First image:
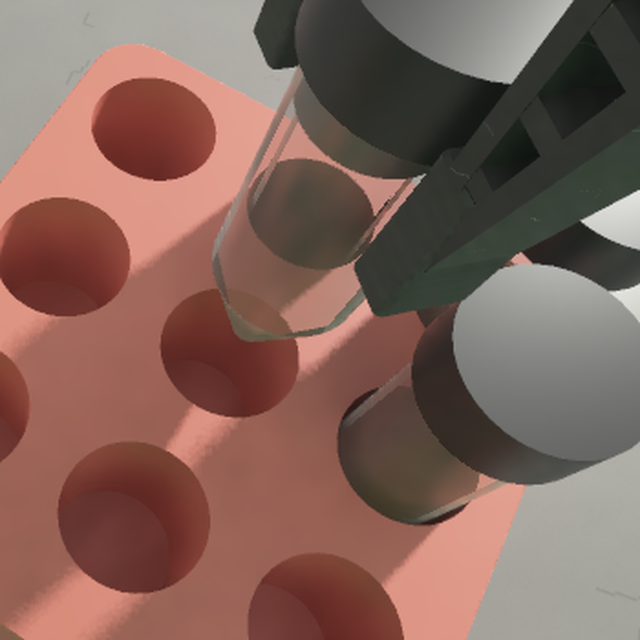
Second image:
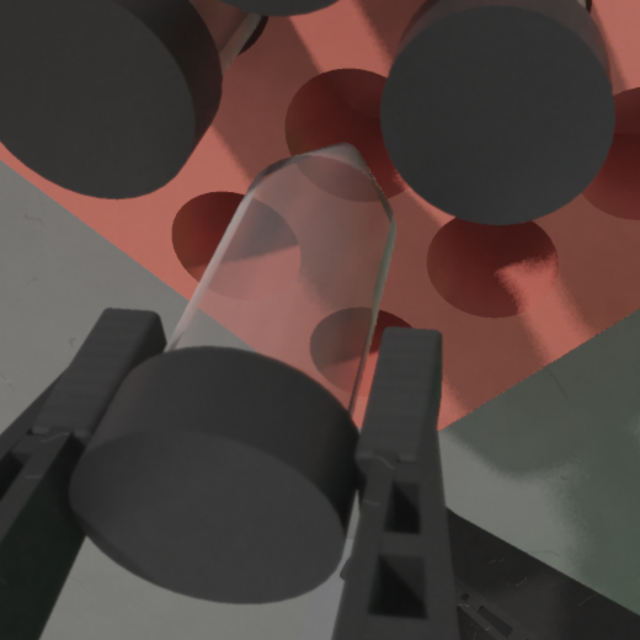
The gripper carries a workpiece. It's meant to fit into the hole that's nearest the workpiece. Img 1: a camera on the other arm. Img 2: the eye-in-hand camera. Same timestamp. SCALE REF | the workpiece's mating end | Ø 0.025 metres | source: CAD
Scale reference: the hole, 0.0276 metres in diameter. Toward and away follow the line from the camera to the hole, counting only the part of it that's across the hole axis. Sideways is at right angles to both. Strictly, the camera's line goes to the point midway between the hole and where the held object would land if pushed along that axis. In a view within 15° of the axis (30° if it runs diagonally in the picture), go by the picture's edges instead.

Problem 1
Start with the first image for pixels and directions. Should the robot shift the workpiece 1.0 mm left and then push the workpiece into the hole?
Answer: Yes. It's already straight, so go ahead.
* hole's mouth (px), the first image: (230, 351)
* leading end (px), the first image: (248, 326)
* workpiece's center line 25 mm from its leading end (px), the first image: (293, 259)
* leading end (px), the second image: (344, 157)
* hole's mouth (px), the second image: (356, 138)
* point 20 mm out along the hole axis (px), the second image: (337, 192)
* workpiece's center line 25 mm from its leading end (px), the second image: (316, 234)
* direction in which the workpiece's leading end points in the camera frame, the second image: [0.09, -0.65, 0.75]
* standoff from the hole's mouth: 9.8 mm
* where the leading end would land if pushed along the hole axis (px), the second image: (353, 133)
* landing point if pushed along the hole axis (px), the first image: (234, 347)
